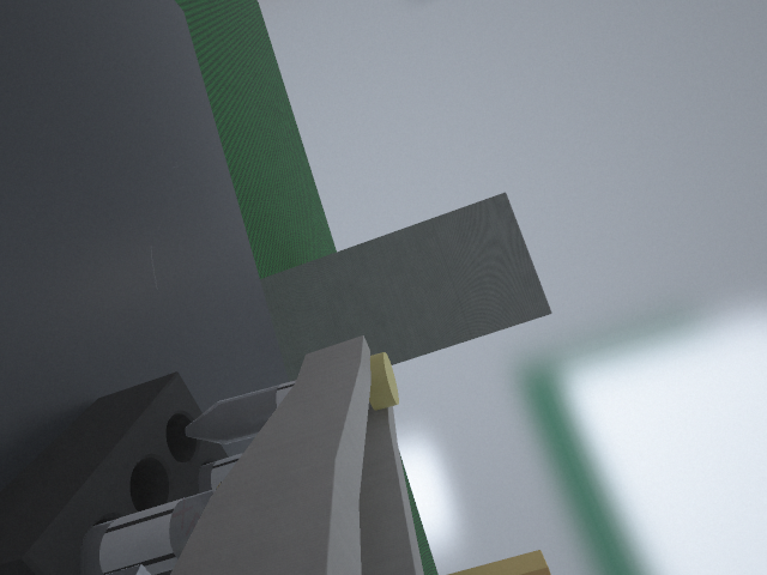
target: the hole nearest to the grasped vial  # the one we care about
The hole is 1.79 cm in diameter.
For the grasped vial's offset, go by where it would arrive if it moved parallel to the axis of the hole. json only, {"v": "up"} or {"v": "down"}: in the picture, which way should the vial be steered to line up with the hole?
{"v": "down"}
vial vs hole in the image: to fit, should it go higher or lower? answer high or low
low
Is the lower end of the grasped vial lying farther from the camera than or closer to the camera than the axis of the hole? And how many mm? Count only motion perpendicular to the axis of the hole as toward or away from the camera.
Farther, 2 mm
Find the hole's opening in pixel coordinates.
(184, 436)
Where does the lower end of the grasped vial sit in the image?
(188, 431)
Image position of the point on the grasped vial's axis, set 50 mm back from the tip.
(313, 398)
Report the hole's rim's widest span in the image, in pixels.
50 px
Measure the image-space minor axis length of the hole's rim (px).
30 px
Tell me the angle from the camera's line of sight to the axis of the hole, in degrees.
56°
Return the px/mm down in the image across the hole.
2.8
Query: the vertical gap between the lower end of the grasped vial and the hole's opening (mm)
1 mm
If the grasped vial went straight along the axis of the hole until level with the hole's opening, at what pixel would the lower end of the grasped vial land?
(185, 432)
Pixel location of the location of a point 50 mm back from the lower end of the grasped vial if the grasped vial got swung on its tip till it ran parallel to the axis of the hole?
(311, 391)
